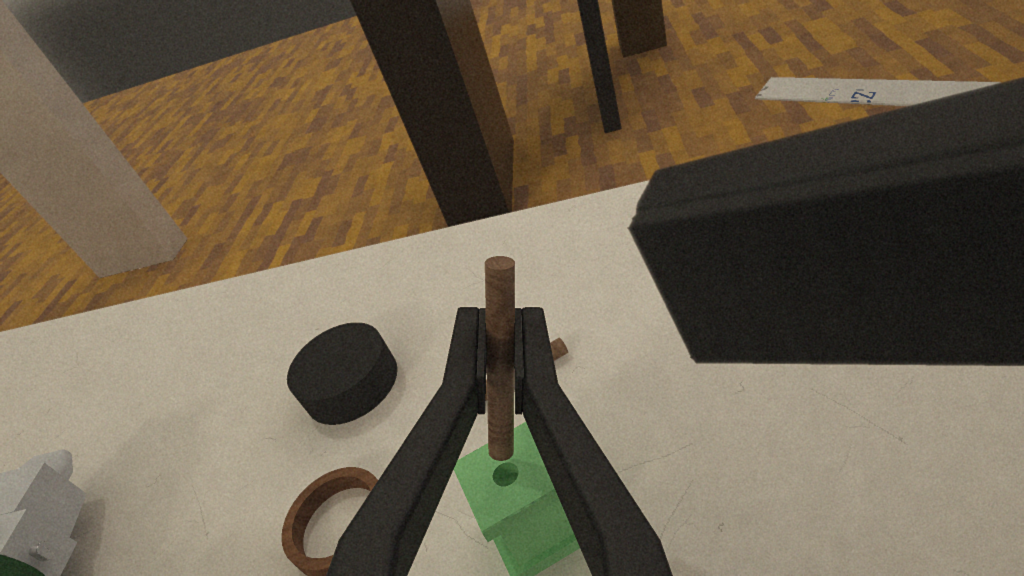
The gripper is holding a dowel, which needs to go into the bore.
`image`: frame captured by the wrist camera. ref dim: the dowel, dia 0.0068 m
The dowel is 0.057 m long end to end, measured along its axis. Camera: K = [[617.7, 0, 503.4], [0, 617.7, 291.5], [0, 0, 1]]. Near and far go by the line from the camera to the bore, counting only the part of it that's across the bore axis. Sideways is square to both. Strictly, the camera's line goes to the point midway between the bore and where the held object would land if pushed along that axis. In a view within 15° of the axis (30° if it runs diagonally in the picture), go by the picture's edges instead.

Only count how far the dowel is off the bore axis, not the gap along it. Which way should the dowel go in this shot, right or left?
It should go left.
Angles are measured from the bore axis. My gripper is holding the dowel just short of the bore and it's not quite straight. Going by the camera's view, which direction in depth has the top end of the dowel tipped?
Away from the camera
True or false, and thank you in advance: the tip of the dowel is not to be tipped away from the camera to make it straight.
False
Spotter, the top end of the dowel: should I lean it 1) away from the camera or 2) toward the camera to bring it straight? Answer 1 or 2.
2
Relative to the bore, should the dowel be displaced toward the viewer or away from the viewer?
Toward the viewer
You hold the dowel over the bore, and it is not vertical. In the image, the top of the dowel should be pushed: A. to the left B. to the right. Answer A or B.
A
